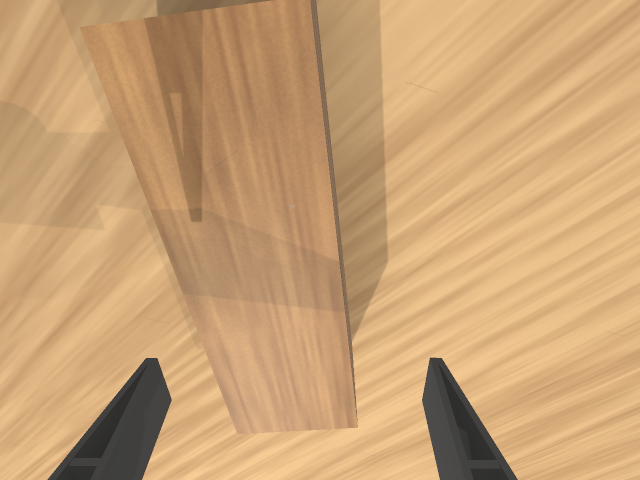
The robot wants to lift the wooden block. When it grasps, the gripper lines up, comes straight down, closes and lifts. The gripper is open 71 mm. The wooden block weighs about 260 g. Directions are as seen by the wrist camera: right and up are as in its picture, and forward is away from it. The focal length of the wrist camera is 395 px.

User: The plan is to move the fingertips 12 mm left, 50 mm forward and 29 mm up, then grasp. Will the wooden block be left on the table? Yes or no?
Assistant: No
